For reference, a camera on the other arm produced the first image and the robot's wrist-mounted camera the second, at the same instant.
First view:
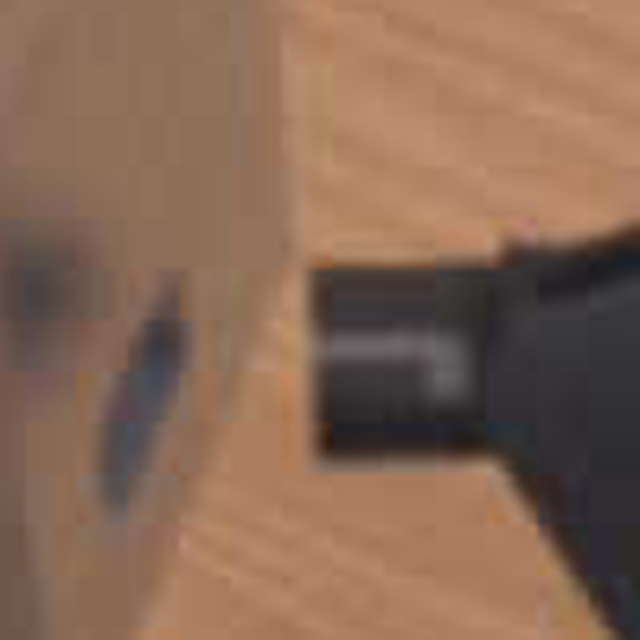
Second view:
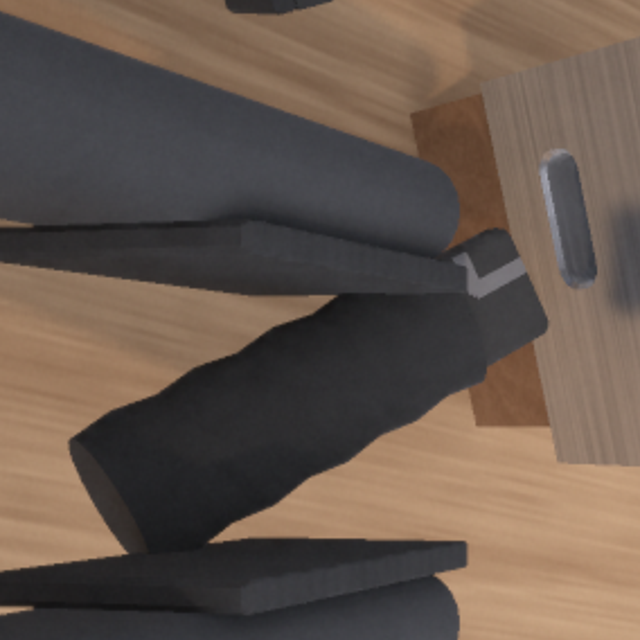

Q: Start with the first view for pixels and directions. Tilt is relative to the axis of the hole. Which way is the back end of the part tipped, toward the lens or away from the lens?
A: Away from the lens
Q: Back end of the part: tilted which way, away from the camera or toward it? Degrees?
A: Away from the camera, 12°
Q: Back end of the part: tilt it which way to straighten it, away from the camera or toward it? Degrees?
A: Toward the camera, 12°
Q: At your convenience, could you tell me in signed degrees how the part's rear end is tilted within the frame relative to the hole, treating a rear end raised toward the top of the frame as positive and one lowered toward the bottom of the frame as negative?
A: +8°
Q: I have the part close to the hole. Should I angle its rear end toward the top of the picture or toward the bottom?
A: Bottom
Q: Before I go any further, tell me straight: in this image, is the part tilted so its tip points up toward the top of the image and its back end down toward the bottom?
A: No
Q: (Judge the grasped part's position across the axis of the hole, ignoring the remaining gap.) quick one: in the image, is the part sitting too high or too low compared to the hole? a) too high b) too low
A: a
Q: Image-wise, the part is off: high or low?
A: High
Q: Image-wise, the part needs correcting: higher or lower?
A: Lower
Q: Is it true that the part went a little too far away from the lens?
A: Yes
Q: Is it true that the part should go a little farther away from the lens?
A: No
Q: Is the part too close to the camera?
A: No.
